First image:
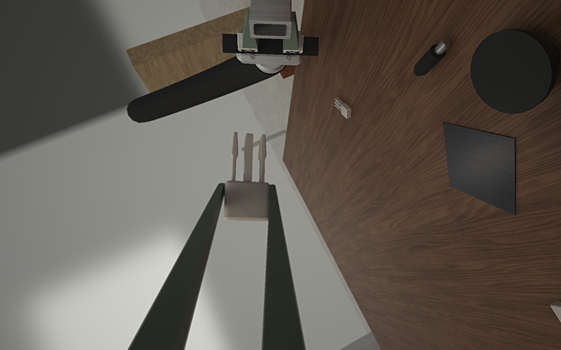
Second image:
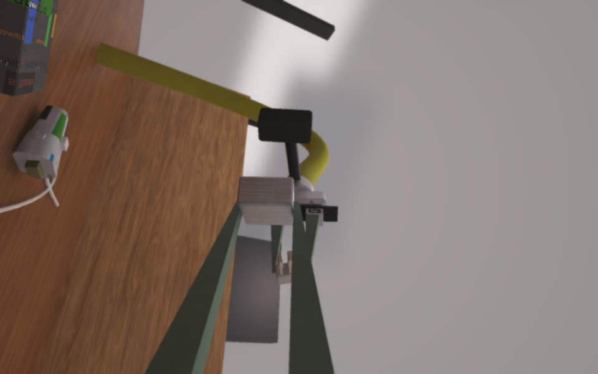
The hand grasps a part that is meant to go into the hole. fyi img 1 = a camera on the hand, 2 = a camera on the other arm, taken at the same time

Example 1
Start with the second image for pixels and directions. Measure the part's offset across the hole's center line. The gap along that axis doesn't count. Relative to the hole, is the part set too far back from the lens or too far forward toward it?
Too far forward toward the lens, 7.7 mm.
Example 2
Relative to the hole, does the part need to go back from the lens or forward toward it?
Back from the lens, 7.7 mm.
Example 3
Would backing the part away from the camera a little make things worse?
No
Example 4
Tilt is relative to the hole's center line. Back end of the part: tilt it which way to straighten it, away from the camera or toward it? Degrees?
Away from the camera, 8°
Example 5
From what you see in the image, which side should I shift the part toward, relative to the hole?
The left
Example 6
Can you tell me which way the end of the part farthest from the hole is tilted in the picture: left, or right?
Left
